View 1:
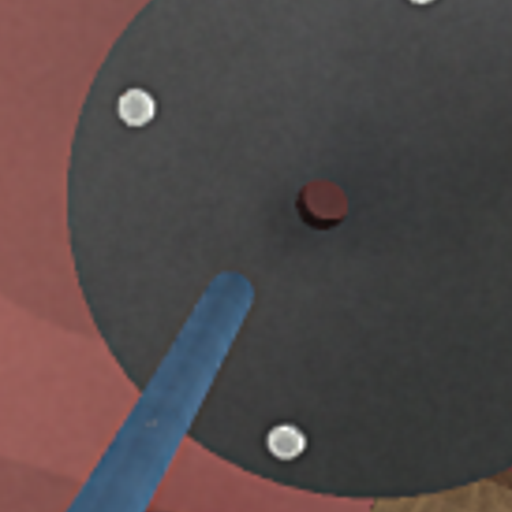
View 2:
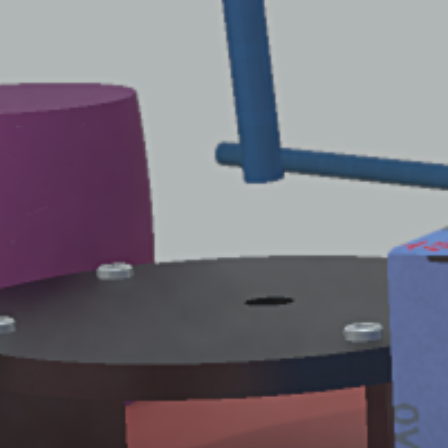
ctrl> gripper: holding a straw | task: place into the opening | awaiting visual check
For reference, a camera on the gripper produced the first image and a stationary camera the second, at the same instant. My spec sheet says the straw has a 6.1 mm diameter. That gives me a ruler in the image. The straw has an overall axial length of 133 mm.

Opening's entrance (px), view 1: [321, 204]
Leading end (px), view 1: [230, 293]
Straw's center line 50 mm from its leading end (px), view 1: [137, 457]
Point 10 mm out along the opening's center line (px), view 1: [305, 225]
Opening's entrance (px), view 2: [269, 301]
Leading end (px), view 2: [264, 178]
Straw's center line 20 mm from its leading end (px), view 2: [248, 46]
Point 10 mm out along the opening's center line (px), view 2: [265, 233]
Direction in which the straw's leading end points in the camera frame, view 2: [0.11, 0.96, 0.25]
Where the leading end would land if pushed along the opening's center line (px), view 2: [269, 287]
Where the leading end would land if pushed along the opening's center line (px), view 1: [262, 255]
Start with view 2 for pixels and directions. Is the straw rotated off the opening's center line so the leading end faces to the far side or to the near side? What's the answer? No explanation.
Far side
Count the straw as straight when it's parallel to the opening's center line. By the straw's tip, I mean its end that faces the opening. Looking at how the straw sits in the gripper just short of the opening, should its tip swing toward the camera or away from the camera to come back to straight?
Its tip should swing 5° toward the camera.
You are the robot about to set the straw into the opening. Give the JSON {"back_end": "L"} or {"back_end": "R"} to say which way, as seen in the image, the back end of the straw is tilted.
{"back_end": "L"}
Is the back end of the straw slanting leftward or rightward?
It slants leftward.
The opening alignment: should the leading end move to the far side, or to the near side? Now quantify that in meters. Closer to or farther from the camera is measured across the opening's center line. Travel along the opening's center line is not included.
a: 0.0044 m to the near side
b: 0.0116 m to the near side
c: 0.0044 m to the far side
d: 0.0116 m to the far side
b
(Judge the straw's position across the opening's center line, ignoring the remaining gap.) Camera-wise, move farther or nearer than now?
Nearer
